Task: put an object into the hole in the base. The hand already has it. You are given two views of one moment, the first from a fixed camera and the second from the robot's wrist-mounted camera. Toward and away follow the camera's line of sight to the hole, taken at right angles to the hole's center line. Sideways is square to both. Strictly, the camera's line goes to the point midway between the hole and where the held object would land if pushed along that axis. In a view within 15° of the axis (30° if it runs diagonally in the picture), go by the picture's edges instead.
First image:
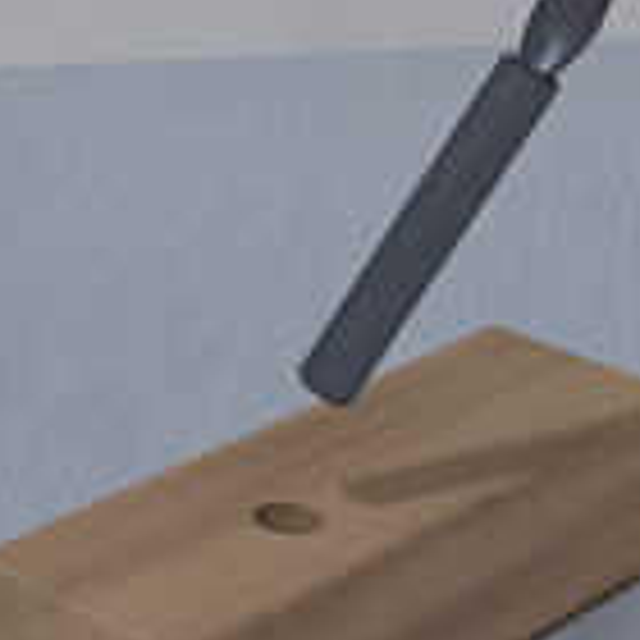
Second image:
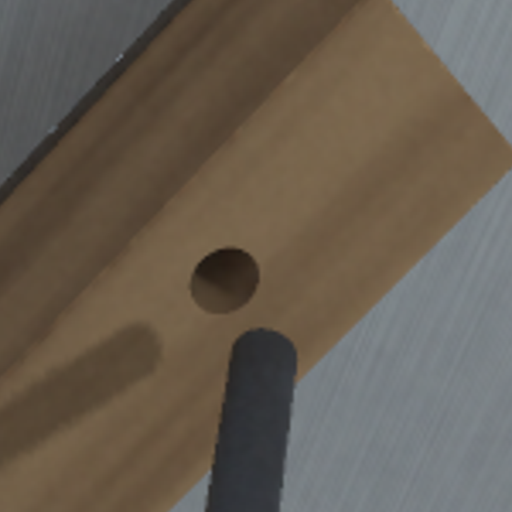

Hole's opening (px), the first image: [289, 518]
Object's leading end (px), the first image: [321, 391]
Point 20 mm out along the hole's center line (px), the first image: [314, 324]
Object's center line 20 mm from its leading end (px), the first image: [441, 208]
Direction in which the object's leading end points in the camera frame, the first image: [-0.48, 0.80, 0.37]
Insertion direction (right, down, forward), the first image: [-0.04, 0.87, 0.48]
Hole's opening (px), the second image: [224, 281]
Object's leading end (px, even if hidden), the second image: [265, 353]
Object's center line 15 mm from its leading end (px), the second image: [250, 455]
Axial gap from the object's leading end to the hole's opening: 13.5 mm
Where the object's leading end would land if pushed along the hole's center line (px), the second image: [211, 278]
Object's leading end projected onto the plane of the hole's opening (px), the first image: [304, 521]

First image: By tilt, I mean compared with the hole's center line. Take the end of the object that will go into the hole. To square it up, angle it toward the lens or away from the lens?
Away from the lens

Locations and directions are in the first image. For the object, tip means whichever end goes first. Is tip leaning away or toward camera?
toward

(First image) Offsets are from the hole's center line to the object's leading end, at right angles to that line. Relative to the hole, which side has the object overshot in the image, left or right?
Right

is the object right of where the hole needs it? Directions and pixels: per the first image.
yes

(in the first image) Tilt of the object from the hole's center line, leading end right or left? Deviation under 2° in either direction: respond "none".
Left
